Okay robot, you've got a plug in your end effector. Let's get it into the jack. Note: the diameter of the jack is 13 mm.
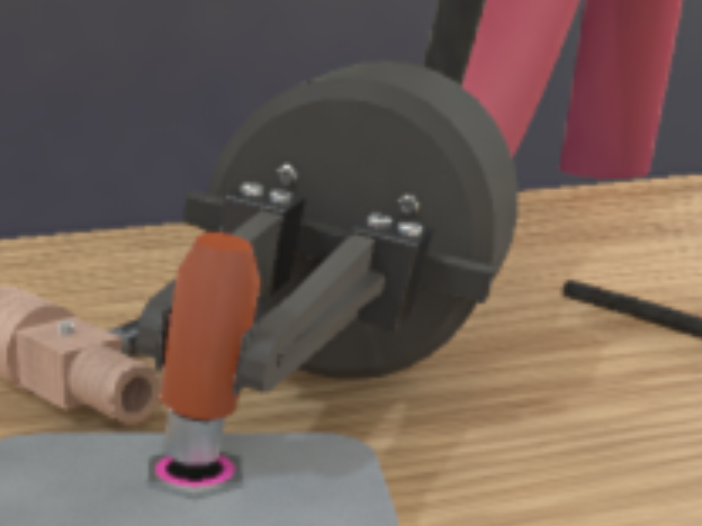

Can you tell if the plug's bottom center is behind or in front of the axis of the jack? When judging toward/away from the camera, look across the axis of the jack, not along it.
behind

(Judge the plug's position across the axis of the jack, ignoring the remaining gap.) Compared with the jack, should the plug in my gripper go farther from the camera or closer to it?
It should go closer to the camera.

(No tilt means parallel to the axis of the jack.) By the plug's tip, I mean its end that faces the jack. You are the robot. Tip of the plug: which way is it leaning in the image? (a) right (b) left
b

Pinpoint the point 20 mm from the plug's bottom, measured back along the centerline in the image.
(202, 375)

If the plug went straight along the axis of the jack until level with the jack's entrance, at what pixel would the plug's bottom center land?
(190, 460)

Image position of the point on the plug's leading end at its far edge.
(190, 447)

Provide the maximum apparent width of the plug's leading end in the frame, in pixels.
39

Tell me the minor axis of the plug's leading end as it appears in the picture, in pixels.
19

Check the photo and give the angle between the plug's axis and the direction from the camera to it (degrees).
61

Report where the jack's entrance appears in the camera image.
(195, 468)

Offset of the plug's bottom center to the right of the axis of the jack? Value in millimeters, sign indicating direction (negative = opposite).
-1.1

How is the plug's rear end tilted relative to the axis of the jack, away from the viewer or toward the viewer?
toward

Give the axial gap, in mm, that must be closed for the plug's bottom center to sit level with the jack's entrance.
0.8 mm

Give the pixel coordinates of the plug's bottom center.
(190, 457)
